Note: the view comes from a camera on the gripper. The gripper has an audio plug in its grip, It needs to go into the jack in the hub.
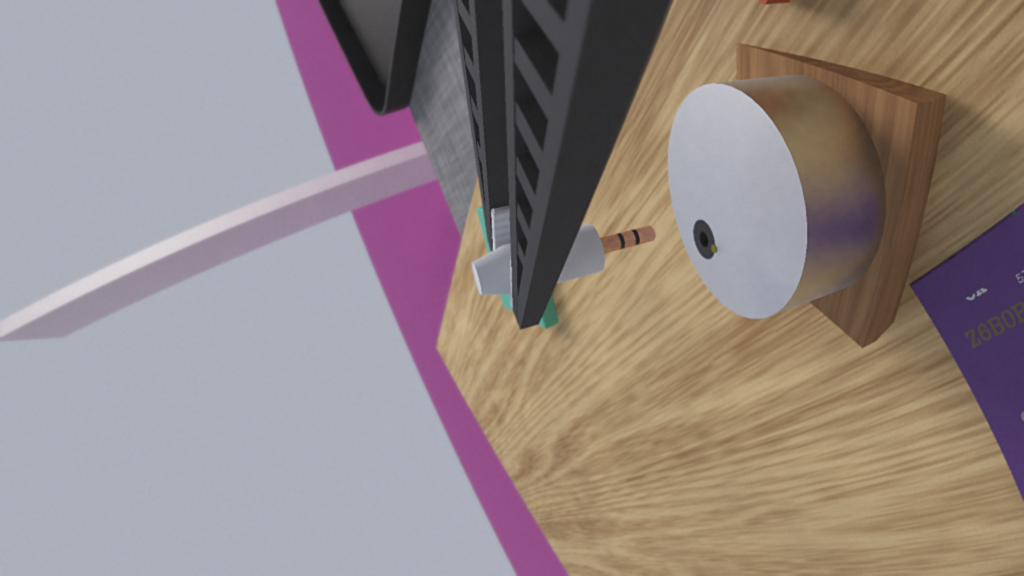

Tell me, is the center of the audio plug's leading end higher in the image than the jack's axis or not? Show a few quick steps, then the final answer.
Tip at [653, 232], jack at [704, 239]
Gap along the axis ≈ 15.4 mm
Pushed straight in, it lands at [711, 217]
Its miss has a component of 19.1 px toward the top of the picture
Scale that way ≈ 4.31 px/mm
Offset = 19.1 / 4.31 = 4.4 mm
=> Yes
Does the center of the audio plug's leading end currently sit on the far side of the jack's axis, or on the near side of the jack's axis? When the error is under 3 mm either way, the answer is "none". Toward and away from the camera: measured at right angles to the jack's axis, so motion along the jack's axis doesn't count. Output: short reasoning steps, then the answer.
Tip at [653, 232], jack at [704, 239]
Gap along the axis ≈ 15.4 mm
Pushed straight in, it lands at [711, 217]
Its miss has a component of 12.7 px to the near side
Scale that way ≈ 2.13 px/mm
Offset = 12.7 / 2.13 = 6.0 mm
=> Near side
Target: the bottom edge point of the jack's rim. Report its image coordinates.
[706, 247]
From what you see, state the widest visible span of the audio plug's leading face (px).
11 px
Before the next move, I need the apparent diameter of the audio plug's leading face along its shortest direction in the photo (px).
5 px
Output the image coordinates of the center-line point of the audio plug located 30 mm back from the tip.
[522, 266]
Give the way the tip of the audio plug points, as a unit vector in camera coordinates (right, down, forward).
[0.95, -0.26, 0.16]
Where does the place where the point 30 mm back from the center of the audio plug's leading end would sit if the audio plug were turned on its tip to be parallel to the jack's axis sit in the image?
[522, 266]
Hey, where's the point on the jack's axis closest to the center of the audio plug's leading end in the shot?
[647, 254]
